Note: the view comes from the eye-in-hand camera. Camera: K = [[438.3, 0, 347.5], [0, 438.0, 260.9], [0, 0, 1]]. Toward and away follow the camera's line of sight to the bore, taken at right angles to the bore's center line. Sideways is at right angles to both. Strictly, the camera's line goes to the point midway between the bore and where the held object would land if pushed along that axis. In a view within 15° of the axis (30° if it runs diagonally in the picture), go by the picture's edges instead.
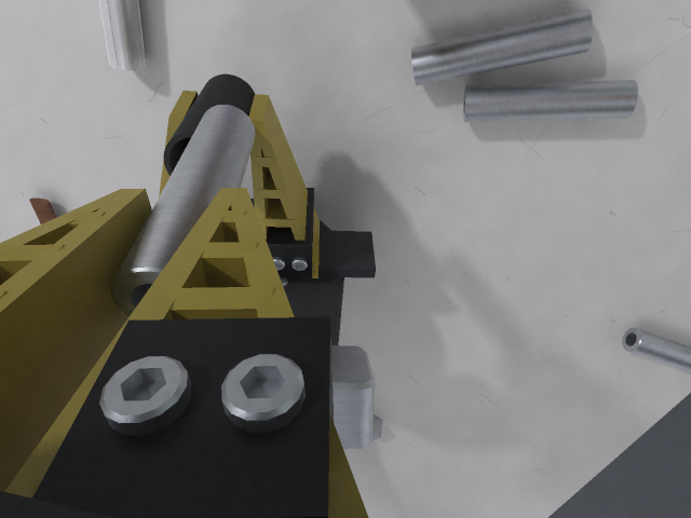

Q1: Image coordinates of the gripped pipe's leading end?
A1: x=228, y=130
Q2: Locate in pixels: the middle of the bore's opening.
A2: x=200, y=165
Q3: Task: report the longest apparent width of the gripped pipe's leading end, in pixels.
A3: 57 px
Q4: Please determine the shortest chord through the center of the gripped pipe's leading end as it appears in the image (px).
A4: 47 px
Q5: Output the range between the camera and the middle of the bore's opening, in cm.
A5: 12.2 cm
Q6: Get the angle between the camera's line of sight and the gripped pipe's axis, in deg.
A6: 28°
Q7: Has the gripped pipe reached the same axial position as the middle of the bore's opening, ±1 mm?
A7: Yes
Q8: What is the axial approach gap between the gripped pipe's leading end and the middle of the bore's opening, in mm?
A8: 0 mm
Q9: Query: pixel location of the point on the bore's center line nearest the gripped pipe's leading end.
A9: x=200, y=165
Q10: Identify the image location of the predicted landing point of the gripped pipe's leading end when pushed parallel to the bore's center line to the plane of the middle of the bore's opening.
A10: x=228, y=130
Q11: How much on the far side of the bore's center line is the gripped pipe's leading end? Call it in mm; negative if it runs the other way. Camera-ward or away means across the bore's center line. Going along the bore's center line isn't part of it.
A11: -13
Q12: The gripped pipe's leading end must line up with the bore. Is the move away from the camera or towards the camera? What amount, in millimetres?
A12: Away, 13 mm
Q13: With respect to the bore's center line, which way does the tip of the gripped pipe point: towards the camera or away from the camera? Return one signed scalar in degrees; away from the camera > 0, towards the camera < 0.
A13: -1
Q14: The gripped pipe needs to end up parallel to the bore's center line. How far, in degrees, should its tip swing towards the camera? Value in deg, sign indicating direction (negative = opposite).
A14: -1
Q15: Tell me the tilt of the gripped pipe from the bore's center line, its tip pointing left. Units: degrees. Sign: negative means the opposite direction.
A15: 0
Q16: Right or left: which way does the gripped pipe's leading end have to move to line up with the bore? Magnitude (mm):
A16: Left, 3 mm
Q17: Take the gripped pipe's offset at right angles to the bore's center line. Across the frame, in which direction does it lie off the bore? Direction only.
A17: right
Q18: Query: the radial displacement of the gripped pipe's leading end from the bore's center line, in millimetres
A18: 13 mm
